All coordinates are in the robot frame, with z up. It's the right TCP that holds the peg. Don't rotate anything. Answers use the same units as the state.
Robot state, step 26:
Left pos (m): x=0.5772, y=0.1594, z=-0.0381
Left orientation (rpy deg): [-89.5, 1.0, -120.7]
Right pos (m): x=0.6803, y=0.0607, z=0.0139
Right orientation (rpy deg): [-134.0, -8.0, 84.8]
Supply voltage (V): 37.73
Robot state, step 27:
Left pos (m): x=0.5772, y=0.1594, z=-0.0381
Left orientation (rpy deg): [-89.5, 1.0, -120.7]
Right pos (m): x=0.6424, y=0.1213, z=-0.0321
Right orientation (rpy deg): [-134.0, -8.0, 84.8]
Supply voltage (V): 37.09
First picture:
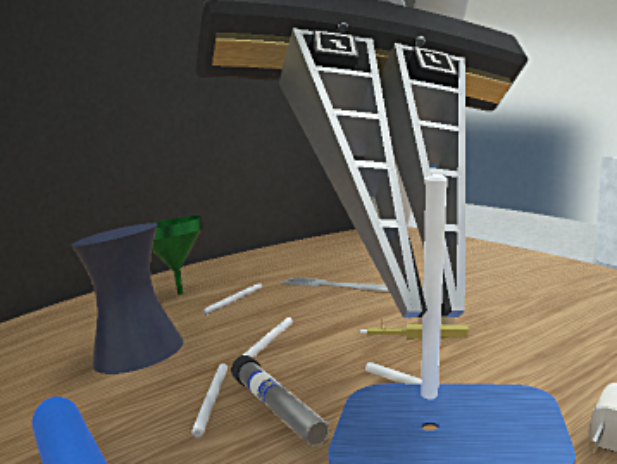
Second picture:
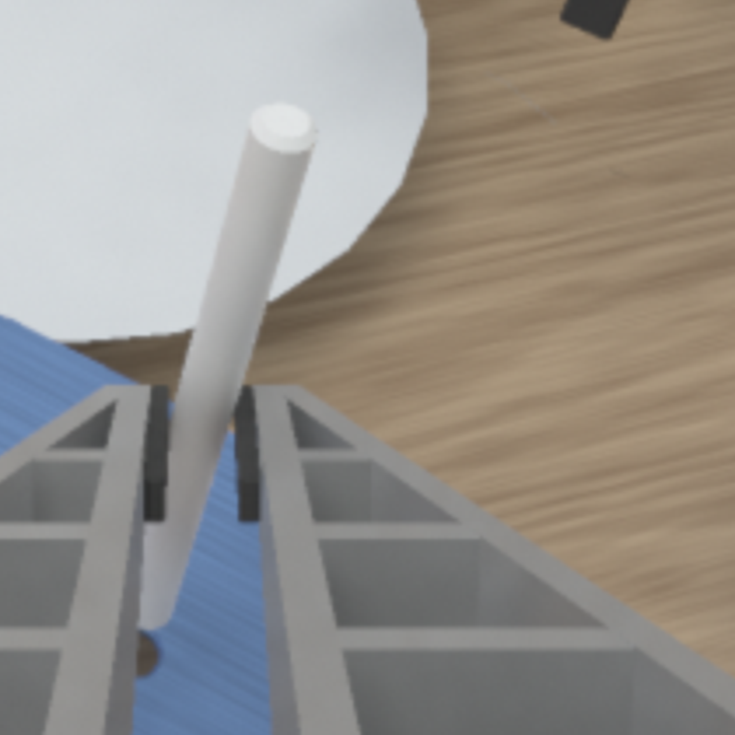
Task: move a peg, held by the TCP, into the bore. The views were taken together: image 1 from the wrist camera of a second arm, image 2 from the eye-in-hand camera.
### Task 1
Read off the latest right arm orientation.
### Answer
[-134.0, -8.0, 84.8]
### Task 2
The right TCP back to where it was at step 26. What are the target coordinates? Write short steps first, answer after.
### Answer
Now at x=0.6424, y=0.1213, z=-0.0321
Move by x=0.0379, y=-0.0606, z=0.0460
x: 0.6424 + 0.0379 = 0.6803
y: 0.1213 - 0.0606 = 0.0607
z: -0.0321 + 0.0460 = 0.0139
Final answer: x=0.6803, y=0.0607, z=0.0139
